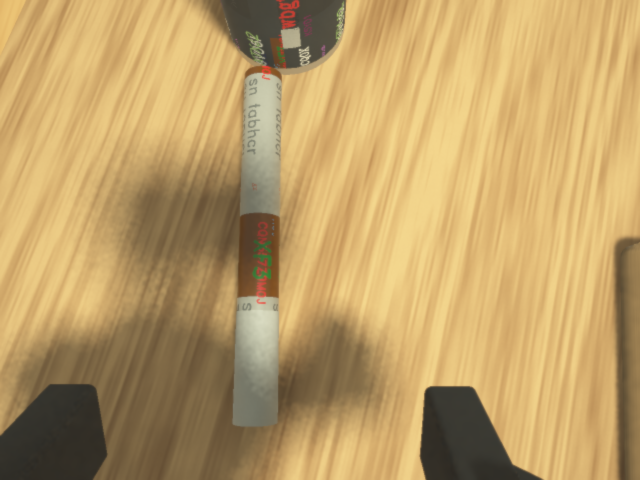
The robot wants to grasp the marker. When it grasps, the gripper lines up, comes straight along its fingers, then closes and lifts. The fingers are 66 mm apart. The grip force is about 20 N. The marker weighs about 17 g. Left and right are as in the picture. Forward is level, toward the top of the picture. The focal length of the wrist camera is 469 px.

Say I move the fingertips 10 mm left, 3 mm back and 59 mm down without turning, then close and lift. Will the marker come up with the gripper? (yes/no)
no

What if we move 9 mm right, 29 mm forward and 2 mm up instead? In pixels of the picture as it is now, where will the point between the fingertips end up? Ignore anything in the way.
(306, 280)

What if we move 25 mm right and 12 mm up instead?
(388, 432)

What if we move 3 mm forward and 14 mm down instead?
(271, 398)

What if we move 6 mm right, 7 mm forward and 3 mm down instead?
(293, 386)

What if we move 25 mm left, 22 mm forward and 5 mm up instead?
(141, 313)
